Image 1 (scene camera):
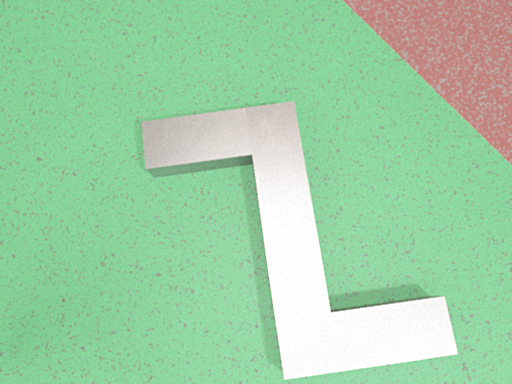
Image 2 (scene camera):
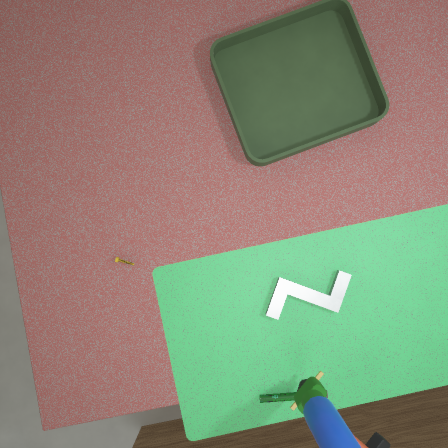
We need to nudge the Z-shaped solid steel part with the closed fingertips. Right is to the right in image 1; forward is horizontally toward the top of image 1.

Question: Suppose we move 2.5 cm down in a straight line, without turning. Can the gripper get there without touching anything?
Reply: No.
